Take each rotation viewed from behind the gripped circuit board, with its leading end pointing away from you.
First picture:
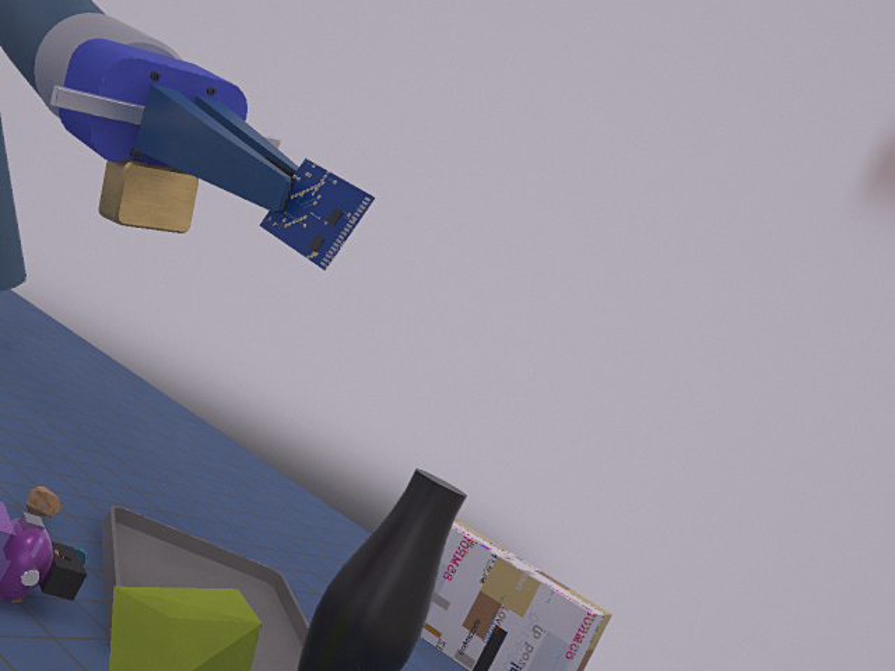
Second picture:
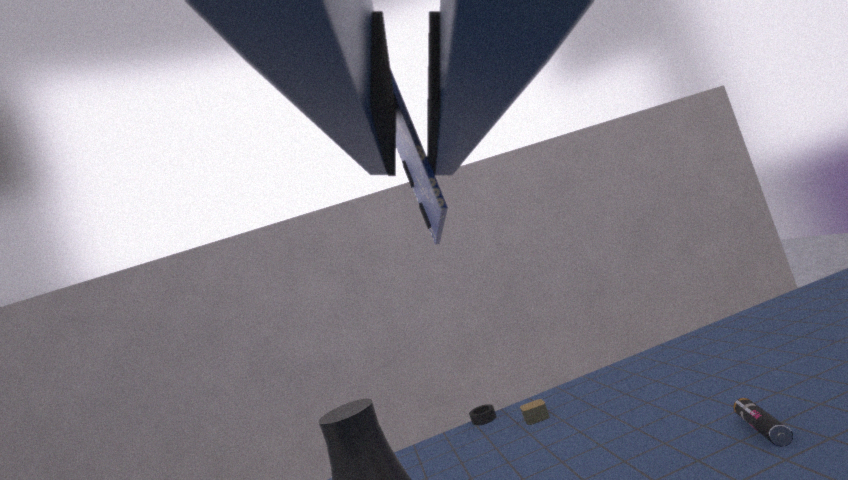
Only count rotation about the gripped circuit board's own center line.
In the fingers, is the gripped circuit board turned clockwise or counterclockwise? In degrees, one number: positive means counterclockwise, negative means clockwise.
22
